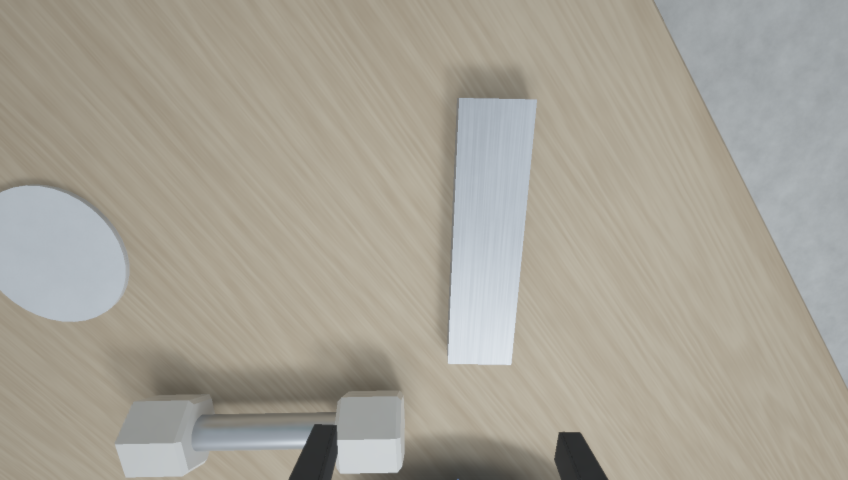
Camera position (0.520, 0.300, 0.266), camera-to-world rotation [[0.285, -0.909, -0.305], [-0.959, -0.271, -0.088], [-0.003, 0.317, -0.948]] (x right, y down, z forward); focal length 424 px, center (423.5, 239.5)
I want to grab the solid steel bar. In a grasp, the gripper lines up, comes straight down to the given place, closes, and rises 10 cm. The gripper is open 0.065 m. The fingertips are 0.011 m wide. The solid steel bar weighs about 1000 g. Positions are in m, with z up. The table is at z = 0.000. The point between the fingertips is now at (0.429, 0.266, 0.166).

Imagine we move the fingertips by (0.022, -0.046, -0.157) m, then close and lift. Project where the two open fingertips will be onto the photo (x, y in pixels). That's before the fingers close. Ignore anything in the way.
(462, 242) and (563, 246)

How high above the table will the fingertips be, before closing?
0.009 m

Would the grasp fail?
Yes.

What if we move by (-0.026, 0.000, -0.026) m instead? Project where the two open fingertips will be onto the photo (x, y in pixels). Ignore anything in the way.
(335, 439) and (509, 444)

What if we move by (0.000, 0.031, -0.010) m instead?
(246, 391) and (454, 398)

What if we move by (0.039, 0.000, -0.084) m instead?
(392, 233) and (535, 238)

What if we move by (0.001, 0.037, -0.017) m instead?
(238, 370) and (437, 376)
